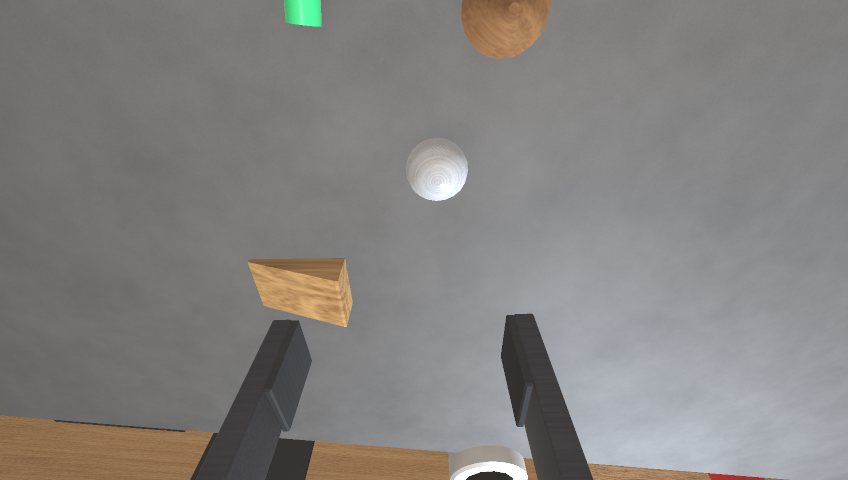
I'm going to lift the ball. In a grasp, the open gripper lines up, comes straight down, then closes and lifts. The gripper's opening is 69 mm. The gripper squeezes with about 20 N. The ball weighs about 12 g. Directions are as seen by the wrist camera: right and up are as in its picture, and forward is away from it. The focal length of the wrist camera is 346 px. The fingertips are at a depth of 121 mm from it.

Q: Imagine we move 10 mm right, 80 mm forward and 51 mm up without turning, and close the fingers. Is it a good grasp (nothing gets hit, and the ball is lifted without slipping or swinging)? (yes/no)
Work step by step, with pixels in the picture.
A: Open fingertips: (370, 213) and (489, 209)
Their height above the table: 21 mm
Way in: clear.
The fingers overlap it by 7 mm from their tips.
They only catch its edge, so the first finger pushes it aside.
Answer: no

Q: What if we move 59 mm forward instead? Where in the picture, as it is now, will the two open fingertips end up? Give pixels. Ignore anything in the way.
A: (344, 307) and (477, 304)

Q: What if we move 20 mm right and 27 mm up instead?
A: (362, 264) and (559, 259)

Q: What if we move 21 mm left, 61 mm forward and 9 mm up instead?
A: (306, 290) and (437, 286)

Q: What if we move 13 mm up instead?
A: (306, 302) and (503, 297)

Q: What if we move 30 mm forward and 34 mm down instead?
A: (329, 397) and (487, 394)

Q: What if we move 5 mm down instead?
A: (306, 354) and (503, 349)

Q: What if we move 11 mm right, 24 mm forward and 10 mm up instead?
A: (351, 300) and (515, 296)
